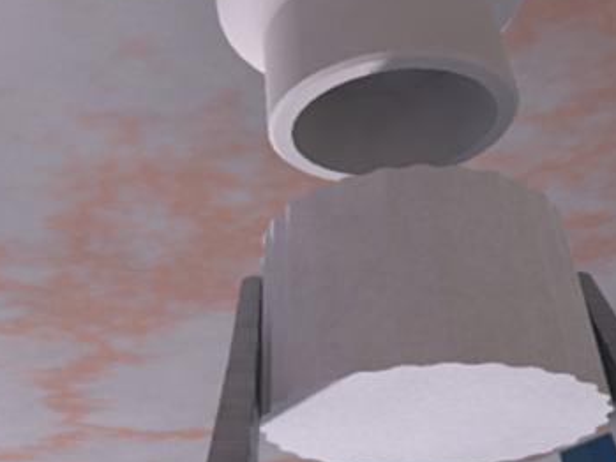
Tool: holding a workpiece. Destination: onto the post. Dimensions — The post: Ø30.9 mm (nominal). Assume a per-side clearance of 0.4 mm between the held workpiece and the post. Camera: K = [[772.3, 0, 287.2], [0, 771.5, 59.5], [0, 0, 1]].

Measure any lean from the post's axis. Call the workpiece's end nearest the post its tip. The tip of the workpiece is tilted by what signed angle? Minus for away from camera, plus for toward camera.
-6°
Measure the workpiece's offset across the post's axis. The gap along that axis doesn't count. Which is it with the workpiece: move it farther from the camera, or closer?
Move it closer to the camera, 9.2 mm.
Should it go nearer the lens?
Yes
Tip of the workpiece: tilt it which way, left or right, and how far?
2° to the left
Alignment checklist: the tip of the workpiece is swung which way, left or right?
right
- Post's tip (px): [393, 127]
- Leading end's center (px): [410, 246]
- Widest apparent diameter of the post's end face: 243 px
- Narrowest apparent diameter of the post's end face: 122 px
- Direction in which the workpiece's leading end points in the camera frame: [-0.01, -0.75, 0.66]
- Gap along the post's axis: 0.0118 m
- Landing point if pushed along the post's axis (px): [396, 162]
